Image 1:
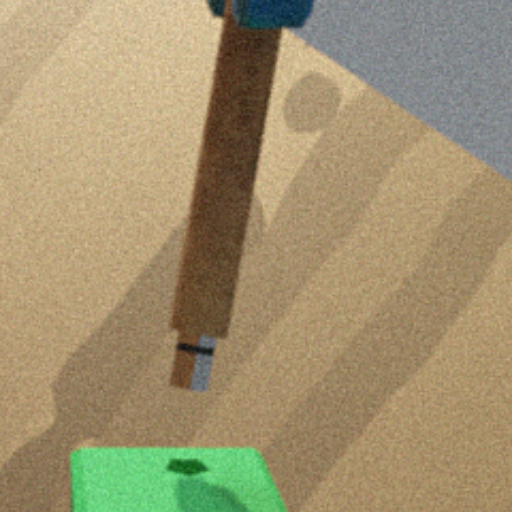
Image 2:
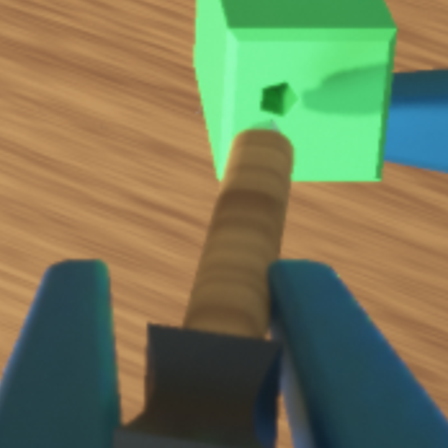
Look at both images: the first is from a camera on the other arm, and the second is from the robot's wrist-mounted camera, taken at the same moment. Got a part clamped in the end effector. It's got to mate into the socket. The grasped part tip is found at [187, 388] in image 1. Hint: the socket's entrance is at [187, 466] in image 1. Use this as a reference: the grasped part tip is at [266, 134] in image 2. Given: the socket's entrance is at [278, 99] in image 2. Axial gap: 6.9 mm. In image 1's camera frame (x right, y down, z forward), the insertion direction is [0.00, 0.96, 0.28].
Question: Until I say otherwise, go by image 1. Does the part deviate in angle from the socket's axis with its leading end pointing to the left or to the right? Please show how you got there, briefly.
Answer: Leading end at [187, 388]
30 mm back along its center line: [244, 70]
If it were straight, that would be at [199, 63]
The difference has a component of 47.0 px to the right
At about 11.23 px/mm, that's 47.0 / 11.23 = 4.2 mm
Its tail end leans asin(4.2 / 30) = 8° that way, so its leading end points to the left
So: left
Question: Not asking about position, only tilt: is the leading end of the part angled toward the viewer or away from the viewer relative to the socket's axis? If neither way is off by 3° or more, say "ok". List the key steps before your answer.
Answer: If it were straight, the part would be seen about 71° from end-on
It's seen about 86° from end-on
Its tail end leans 86 - 71 = 15° away from the viewer, so its leading end points toward the viewer
So: toward
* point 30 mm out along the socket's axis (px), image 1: [199, 146]
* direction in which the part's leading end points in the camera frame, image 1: [-0.17, 0.98, 0.05]
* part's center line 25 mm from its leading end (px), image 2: [243, 243]
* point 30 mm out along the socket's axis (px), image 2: [332, 278]
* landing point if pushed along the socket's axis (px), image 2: [256, 99]
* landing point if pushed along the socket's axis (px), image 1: [184, 457]
